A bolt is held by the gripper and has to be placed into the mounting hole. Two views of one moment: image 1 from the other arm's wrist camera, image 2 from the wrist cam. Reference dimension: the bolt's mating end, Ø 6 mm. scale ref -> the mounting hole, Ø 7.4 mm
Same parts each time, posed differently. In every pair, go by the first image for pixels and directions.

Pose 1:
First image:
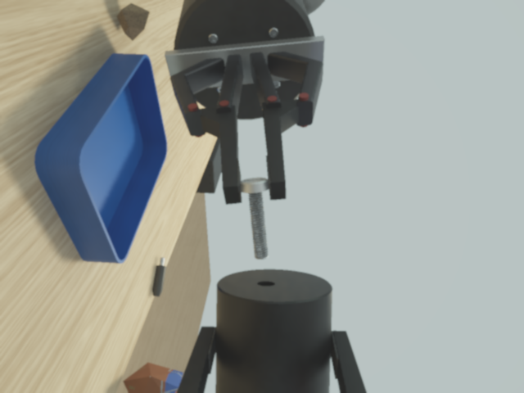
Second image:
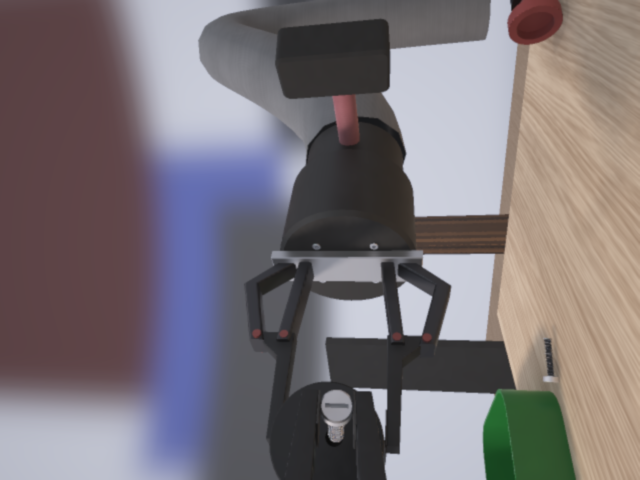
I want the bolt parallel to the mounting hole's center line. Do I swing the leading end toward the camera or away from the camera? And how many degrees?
10 deg toward
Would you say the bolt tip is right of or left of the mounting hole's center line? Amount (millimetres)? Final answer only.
2.1 mm left
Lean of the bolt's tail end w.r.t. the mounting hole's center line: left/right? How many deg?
6 deg left
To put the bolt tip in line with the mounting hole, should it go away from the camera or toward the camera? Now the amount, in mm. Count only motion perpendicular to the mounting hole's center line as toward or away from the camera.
0.1 mm toward
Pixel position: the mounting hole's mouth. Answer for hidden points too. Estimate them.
(266, 283)
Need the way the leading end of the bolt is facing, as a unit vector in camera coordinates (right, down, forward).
[0.09, 0.97, 0.24]

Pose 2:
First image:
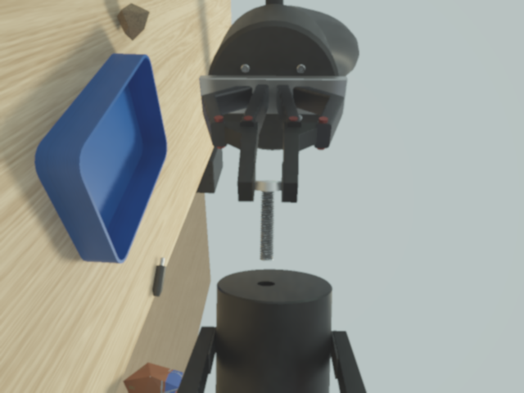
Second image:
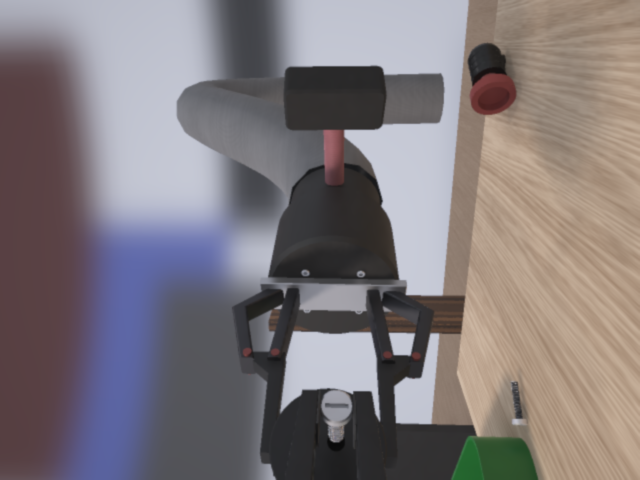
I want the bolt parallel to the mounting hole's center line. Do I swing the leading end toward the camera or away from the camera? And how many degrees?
0 deg
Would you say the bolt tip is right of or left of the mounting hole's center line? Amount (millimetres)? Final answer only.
0.0 mm
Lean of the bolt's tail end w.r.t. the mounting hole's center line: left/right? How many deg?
0 deg
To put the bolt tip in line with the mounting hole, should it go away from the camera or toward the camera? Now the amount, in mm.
0.0 mm
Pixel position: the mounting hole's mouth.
(266, 283)
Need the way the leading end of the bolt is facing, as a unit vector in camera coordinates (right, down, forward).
[-0.02, 1.00, 0.06]

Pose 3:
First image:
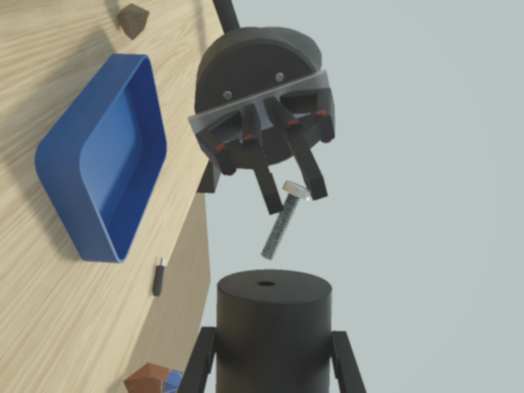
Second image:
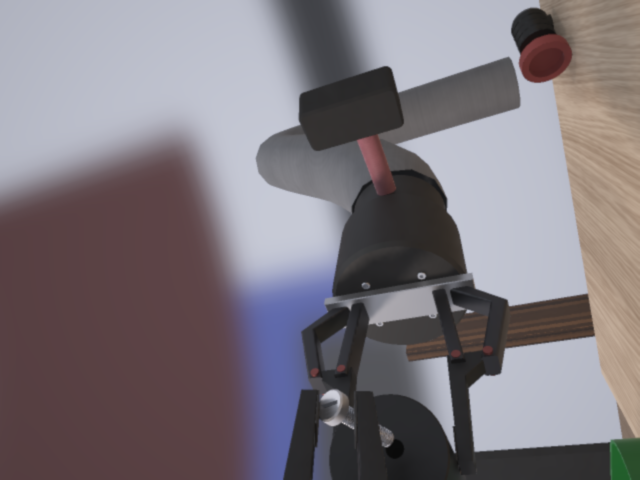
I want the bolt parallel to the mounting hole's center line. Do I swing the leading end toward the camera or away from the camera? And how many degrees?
5 deg toward
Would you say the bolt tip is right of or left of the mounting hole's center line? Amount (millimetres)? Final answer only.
0.0 mm
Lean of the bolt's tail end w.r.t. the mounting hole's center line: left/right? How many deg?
23 deg right
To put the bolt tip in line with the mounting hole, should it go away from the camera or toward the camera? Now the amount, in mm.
0.0 mm
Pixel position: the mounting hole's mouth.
(266, 283)
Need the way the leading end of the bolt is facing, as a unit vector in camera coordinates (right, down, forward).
[-0.40, 0.91, 0.14]

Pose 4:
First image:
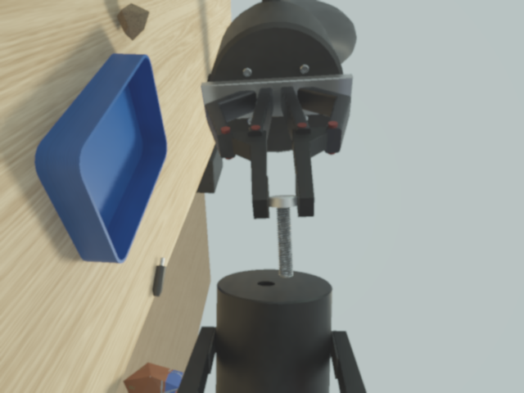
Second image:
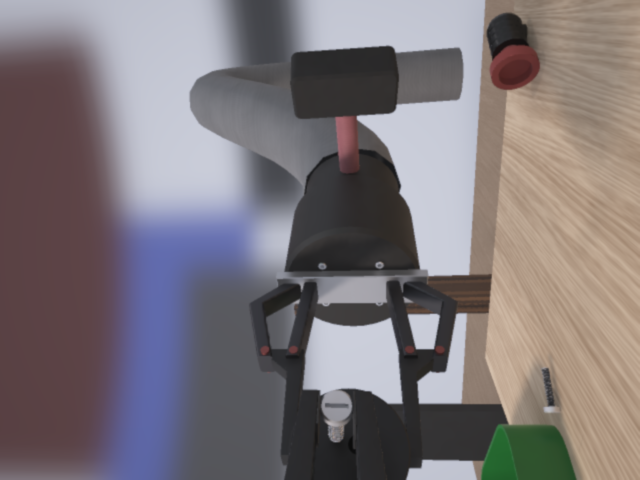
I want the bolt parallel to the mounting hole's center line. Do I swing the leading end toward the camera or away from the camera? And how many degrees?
2 deg toward
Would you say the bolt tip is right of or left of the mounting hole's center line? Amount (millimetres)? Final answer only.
8.1 mm right
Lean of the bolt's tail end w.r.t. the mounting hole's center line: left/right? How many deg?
4 deg left
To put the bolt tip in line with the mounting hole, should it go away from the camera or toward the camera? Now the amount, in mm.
2.6 mm away
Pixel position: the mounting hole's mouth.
(266, 283)
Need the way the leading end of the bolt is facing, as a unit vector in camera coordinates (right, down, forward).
[0.05, 0.99, 0.10]
